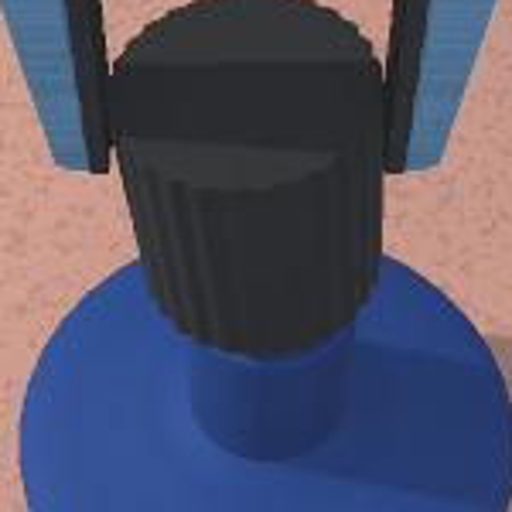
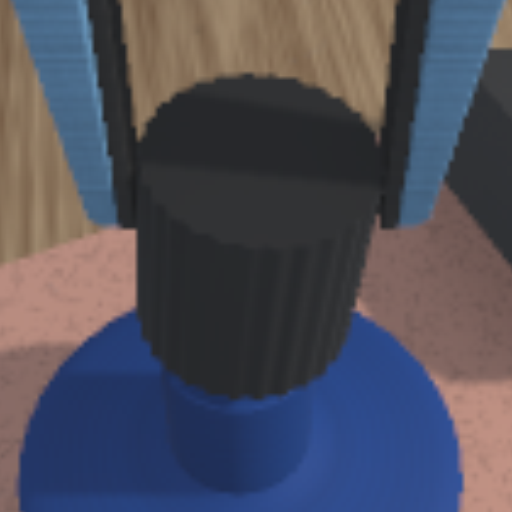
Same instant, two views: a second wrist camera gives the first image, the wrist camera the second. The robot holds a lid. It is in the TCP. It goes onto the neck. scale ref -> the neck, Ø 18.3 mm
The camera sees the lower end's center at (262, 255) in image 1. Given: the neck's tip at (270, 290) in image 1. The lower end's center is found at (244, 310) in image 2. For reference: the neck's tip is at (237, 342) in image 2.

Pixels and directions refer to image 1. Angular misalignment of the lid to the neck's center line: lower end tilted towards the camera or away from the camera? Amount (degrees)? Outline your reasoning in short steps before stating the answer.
If it were straight, the lid would be seen about 38° from end-on
It's seen about 37° from end-on
Its top leans 38 - 37 = 1° towards the camera, so its lower end points away from the camera
Answer: Away, 1 degree
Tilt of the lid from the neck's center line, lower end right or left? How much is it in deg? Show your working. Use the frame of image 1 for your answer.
Lower end at (262, 255)
20 mm back along its center line: (246, 117)
If it were straight, that would be at (265, 114)
The difference has a component of 18.2 px left
At about 11.53 px/mm, that's 18.2 / 11.53 = 1.6 mm
Its top leans asin(1.6 / 20) = 5° that way, so its lower end points right
Answer: Right, 5 degrees
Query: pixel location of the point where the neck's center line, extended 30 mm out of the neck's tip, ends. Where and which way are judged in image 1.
(275, 81)
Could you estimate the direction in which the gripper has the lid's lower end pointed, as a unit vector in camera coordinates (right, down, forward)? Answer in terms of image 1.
[0.08, 0.63, 0.78]
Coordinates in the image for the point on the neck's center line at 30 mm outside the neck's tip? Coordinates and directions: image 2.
(233, 157)
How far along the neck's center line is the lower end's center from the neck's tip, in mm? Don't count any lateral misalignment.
6.0 mm
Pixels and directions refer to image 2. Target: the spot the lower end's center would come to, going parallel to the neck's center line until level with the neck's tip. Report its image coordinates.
(244, 342)
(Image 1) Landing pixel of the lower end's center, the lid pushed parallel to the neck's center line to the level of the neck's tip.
(262, 291)
